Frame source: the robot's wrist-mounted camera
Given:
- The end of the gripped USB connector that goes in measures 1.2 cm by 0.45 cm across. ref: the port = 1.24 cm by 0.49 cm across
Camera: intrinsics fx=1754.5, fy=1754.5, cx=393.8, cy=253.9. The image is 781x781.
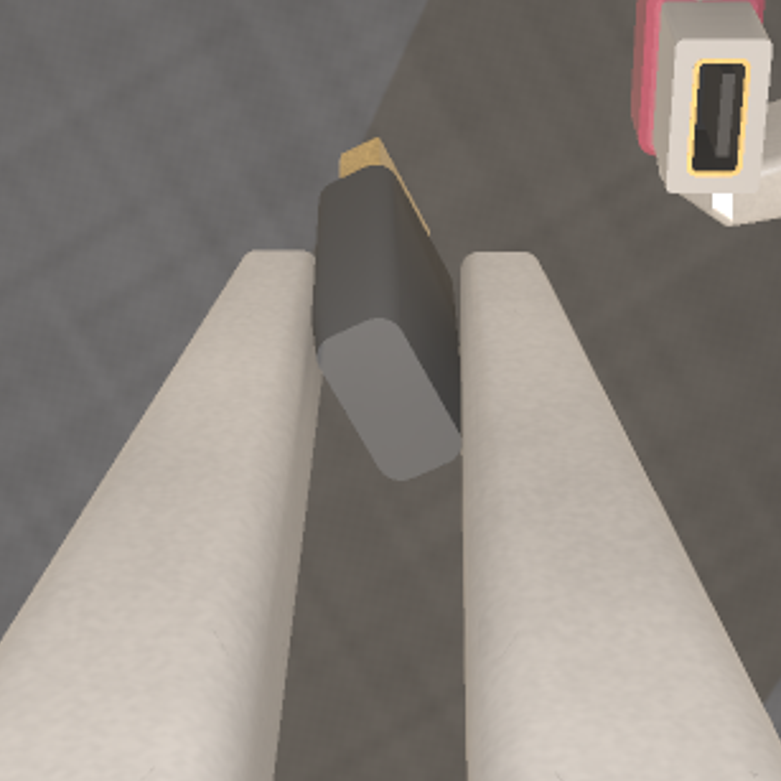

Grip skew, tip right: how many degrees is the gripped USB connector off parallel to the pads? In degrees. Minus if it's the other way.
-2

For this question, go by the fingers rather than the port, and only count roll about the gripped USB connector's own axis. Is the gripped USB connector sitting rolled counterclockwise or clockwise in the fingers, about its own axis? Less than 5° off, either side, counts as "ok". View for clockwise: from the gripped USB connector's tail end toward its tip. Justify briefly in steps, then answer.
Across its tip, its midline runs from [365, 202] to [404, 184]
Square in the fingers, that would run from [363, 193] to [407, 193]
So it's rolled about 26° counterclockwise
So: counterclockwise

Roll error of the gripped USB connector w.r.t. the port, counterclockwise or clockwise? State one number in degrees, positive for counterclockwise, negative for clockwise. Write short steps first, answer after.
Across its tip, its midline runs from [365, 202] to [404, 184]
Matched to the port, that would run from [363, 193] to [407, 193]
So it's rolled about 26° counterclockwise
So: 26

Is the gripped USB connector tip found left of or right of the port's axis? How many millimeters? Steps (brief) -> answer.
Tip at [385, 193], port at [718, 118]
Gap along the axis ≈ 10.4 mm
Pushed straight in, it lands at [387, 153]
Its miss has a component of 332.2 px left
Scale that way ≈ 9.33 px/mm
Offset = 332.2 / 9.33 = 35.6 mm
So: left, 35.6 mm

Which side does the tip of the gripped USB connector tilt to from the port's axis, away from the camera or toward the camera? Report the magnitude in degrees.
away, 1°

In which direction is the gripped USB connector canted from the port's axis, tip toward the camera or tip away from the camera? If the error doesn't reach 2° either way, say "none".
none

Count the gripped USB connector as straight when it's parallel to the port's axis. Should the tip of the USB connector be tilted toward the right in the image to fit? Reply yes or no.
yes
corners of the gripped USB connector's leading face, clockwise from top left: [339, 154], [378, 135], [430, 231], [391, 249]
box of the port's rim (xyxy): [691, 63, 745, 171]
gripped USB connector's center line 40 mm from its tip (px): [389, 382]
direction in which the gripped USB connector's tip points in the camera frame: [-0.01, -0.42, 0.91]
